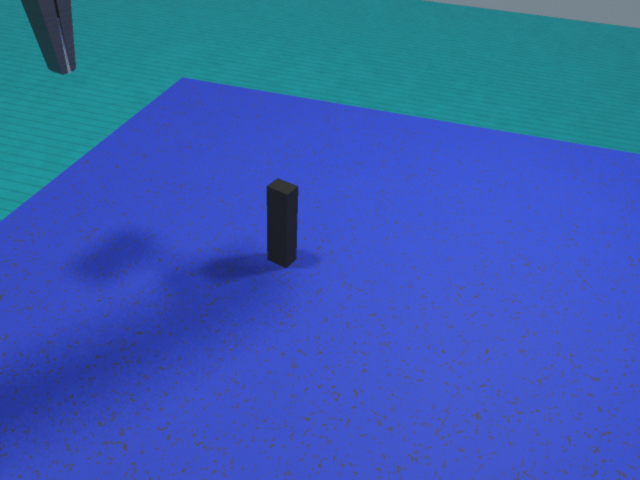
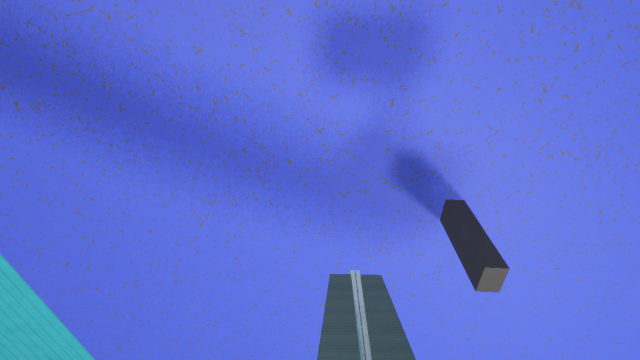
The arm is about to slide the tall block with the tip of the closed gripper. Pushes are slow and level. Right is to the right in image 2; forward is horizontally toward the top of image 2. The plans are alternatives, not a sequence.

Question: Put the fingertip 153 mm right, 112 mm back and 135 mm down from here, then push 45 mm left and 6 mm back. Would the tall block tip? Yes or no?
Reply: Yes

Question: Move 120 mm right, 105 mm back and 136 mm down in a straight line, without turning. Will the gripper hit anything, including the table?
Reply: Yes

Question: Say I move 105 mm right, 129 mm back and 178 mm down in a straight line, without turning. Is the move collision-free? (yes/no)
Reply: no

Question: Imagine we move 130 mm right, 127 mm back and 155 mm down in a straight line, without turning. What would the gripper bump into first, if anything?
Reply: The tall block
